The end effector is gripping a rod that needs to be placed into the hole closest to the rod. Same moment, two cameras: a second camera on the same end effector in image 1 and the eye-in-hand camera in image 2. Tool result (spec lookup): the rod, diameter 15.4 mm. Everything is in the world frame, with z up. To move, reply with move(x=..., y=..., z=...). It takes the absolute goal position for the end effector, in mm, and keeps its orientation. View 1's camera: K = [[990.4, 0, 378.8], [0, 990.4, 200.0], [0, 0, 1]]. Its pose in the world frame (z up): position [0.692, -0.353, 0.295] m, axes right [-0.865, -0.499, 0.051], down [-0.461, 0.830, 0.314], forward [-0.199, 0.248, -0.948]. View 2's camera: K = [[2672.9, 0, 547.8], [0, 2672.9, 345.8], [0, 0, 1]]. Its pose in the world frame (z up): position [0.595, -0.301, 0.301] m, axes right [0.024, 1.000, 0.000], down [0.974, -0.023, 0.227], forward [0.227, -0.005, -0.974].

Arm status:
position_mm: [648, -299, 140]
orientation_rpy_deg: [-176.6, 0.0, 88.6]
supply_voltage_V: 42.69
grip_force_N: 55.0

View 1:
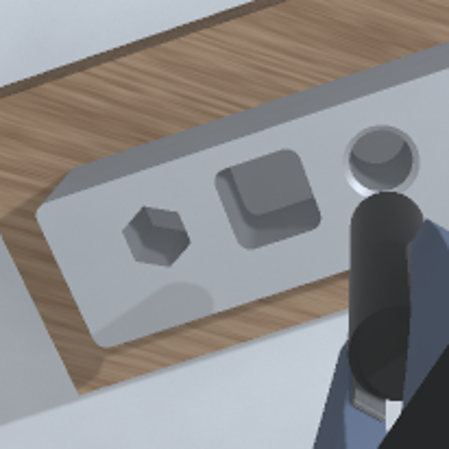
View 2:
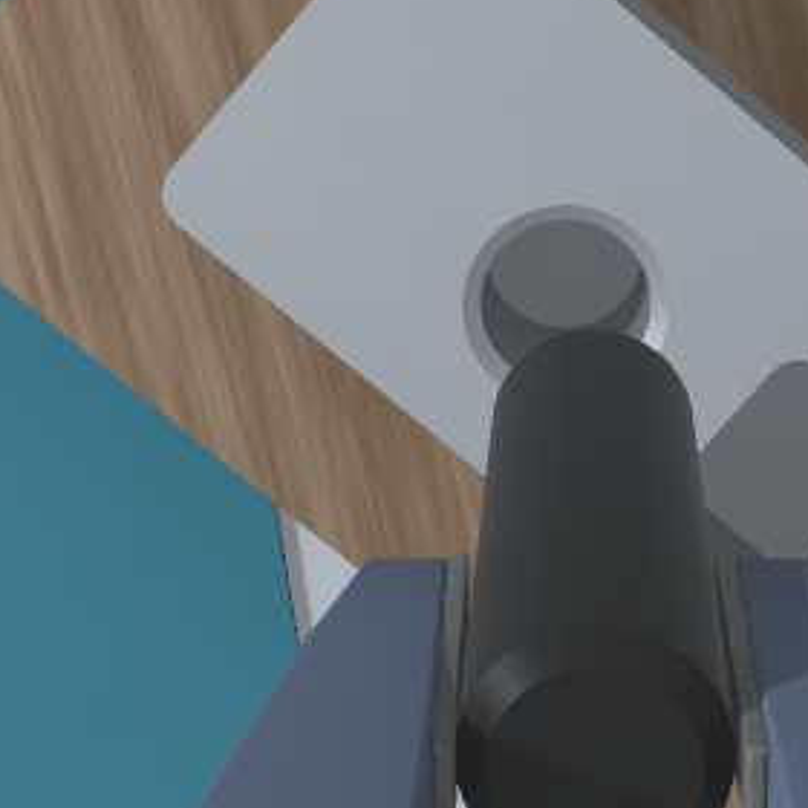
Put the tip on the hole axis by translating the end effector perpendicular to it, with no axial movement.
move(x=648, y=-301, z=140)
